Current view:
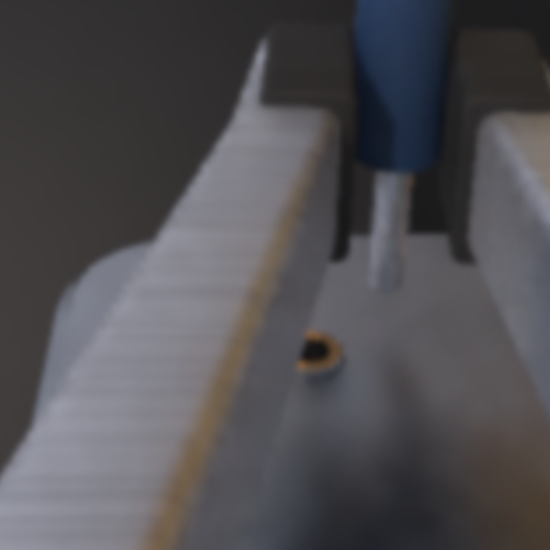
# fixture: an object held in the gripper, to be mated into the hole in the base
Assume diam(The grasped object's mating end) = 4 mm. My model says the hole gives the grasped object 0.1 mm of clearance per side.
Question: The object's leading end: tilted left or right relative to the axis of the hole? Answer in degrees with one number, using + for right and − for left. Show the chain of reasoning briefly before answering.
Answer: Leading end at (386, 285)
30 mm back along its center line: (402, 52)
If it were straight, that would be at (402, 52)
The difference has a component of 0.1 px right
At about 9.21 px/mm, that's 0.1 / 9.21 = 0.0 mm
Its back end leans asin(0.0 / 30) = 0° that way
Answer: 0
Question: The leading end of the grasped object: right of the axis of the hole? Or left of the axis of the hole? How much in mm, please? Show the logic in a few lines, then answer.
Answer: Leading end at (386, 285), hole at (312, 350)
Gap along the axis ≈ 4.3 mm
Pushed straight in, it lands at (383, 315)
Its miss has a component of 69.6 px right
Scale that way ≈ 8.69 px/mm
Offset = 69.6 / 8.69 = 8.0 mm
Answer: right, 8.0 mm
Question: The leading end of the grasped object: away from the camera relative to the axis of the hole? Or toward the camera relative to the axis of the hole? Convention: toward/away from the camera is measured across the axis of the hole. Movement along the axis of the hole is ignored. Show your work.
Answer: Leading end at (386, 285), hole at (312, 350)
Gap along the axis ≈ 4.3 mm
Pushed straight in, it lands at (383, 315)
Its miss has a component of 37.6 px away from the camera
Scale that way ≈ 5.57 px/mm
Offset = 37.6 / 5.57 = 6.8 mm
Answer: away
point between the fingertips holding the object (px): (397, 104)
